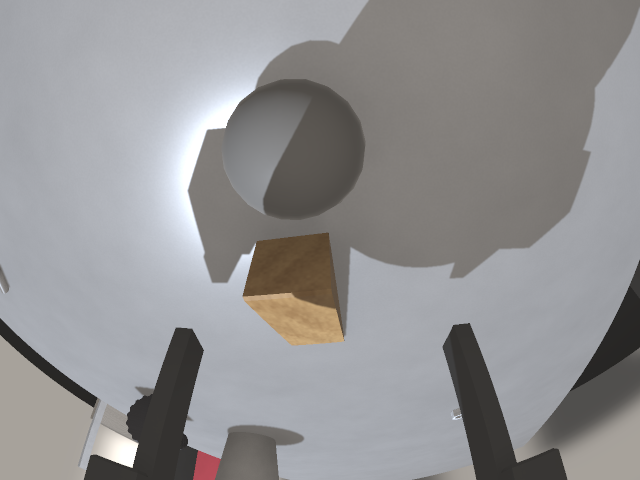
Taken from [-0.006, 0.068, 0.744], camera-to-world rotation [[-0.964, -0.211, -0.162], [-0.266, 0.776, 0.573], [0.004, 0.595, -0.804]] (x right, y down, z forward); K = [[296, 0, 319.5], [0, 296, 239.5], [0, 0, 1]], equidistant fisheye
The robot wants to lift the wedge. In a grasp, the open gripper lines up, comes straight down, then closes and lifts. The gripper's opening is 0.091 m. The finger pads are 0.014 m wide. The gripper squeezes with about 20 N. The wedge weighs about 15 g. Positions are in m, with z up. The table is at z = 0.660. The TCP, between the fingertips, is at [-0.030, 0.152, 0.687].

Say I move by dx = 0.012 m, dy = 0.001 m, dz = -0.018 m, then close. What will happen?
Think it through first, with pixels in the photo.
Open fingertips: [181, 299] and [408, 298]
Their height above the table: 0.009 m
Way in: clear.
The fingers overlap it by 0.013 m from their tips.
Width at the pads: 0.026 m
Once gripped, the pads press on it head-on.
Weight: about 15 g
Center of mass: [302, 300], 0.001 m horizontally from the middle of where it's gripped
The pads can hold that.
Answer: It's held firmly, and lifts cleanly.

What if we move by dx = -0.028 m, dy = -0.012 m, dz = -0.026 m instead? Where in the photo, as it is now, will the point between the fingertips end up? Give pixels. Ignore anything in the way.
[396, 281]

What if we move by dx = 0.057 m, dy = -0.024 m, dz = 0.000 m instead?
[151, 256]
